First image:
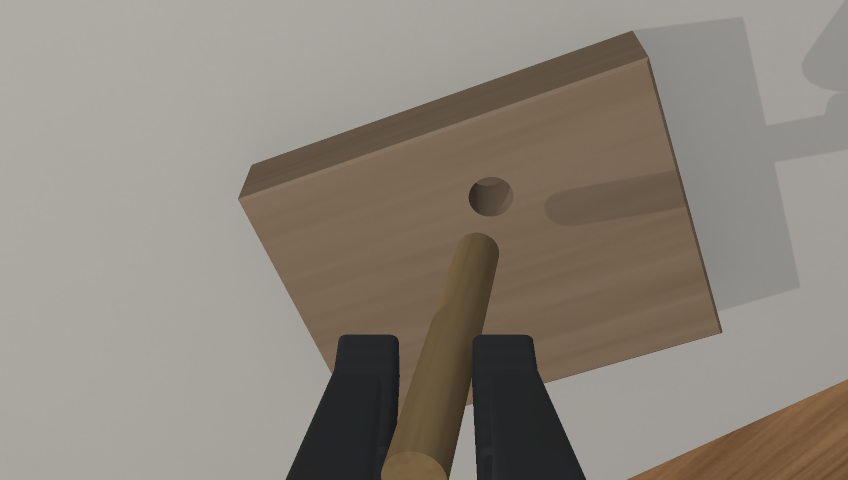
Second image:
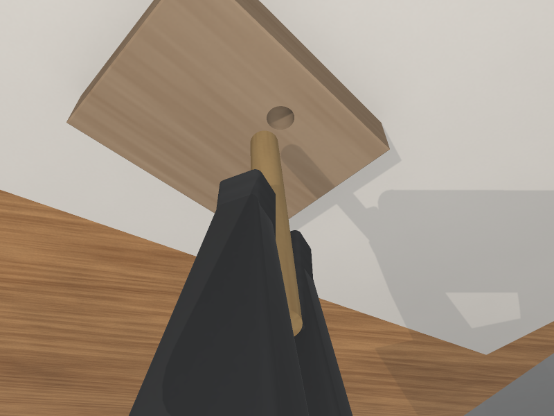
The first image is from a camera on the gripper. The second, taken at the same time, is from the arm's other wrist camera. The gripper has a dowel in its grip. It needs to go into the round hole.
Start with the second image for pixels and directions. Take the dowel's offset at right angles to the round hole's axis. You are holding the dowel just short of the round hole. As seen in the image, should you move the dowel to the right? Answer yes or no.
Yes
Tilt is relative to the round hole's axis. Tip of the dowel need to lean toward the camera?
Yes
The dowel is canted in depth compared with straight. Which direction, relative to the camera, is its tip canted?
Away from the camera
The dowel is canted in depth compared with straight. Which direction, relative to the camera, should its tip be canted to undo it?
Toward the camera
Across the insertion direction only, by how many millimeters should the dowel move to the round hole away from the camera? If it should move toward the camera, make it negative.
+0.9 mm
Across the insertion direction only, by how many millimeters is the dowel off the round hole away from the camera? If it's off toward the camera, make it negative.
-0.9 mm
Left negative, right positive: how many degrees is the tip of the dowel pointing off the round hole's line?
-2.3°
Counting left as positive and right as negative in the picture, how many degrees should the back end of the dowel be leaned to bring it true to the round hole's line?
2.3°
